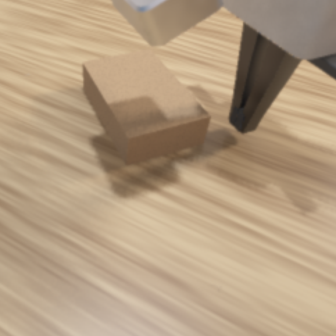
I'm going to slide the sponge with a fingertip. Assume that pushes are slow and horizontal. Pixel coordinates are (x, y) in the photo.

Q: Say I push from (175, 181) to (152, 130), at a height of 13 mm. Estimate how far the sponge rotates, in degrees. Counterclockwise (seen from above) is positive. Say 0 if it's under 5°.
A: 0
